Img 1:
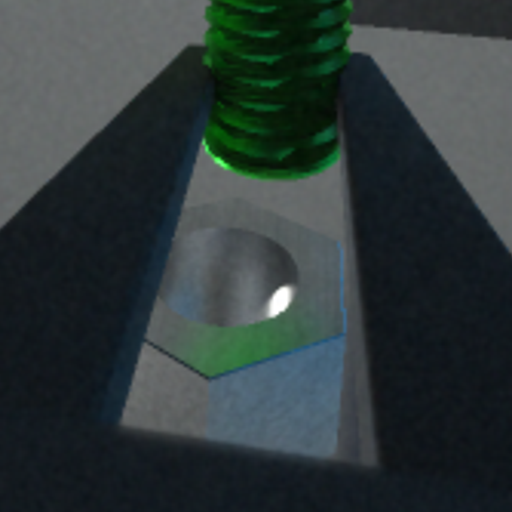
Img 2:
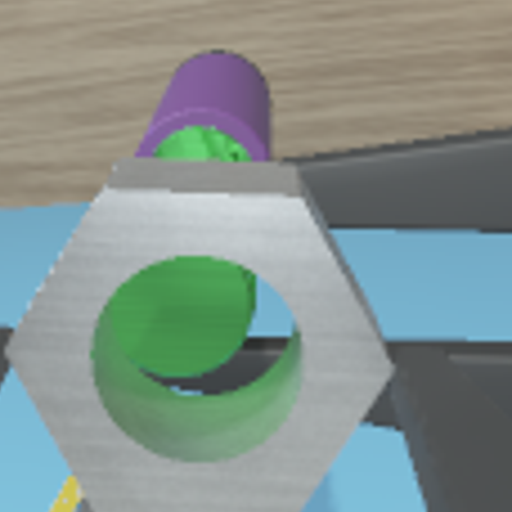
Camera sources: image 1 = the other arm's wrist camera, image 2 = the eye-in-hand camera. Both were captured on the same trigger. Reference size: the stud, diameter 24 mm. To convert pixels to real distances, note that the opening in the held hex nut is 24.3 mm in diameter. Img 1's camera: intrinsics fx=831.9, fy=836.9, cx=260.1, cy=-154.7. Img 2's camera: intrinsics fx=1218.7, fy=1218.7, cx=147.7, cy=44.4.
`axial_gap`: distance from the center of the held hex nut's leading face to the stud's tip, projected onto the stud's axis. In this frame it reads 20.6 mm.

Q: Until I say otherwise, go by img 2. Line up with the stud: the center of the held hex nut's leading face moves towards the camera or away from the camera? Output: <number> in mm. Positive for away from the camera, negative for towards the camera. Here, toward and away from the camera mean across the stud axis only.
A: 7.6
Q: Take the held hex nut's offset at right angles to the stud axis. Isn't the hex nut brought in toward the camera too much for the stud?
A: Yes
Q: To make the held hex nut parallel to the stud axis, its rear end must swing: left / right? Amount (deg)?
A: 1° left
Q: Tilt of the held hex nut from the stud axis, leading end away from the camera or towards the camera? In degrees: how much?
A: 2° away
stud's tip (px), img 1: (273, 143)
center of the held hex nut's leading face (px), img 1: (225, 272)
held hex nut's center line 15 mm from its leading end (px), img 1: (221, 354)
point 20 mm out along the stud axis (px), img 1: (269, 253)
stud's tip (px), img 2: (175, 303)
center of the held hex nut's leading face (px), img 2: (202, 305)
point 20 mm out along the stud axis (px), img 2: (165, 353)
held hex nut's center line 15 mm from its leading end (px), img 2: (198, 344)
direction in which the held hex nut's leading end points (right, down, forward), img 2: [0.08, -0.09, 0.99]
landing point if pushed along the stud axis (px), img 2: (209, 259)
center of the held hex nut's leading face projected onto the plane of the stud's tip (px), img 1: (228, 156)
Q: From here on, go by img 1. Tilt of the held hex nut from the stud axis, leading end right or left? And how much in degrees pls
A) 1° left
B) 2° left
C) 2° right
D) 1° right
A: C
